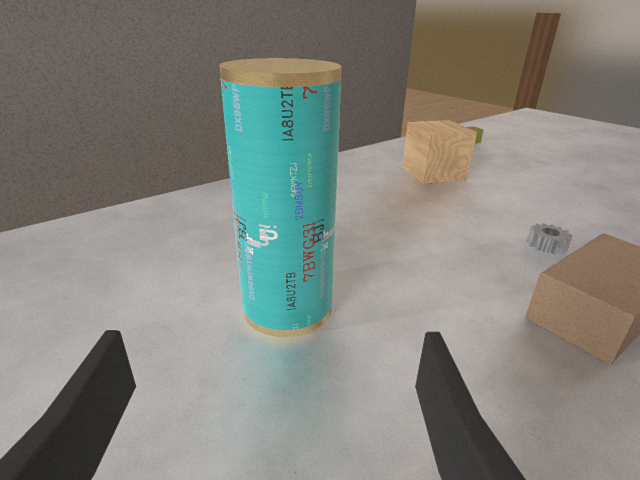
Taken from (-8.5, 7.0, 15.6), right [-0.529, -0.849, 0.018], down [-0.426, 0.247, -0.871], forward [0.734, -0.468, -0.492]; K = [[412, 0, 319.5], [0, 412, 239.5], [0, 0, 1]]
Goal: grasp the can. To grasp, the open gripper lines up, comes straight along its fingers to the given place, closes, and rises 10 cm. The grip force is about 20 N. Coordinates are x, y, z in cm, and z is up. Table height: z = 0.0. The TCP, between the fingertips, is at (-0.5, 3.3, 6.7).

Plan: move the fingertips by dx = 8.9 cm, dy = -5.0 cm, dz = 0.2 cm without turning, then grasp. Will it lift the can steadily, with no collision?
Yes.
